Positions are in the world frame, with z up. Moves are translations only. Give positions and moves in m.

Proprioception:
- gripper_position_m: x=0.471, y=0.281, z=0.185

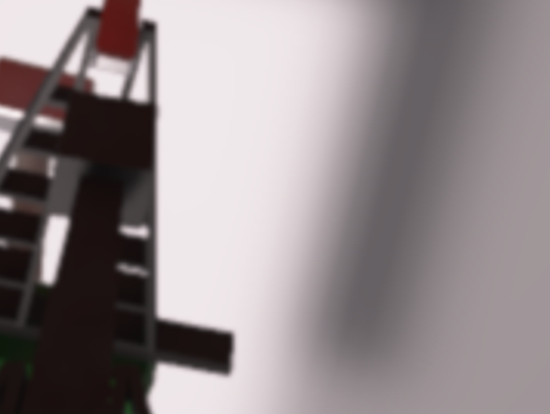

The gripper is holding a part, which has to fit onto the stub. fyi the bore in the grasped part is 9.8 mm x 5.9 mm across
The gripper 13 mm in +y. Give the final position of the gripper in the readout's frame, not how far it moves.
x=0.471, y=0.294, z=0.185
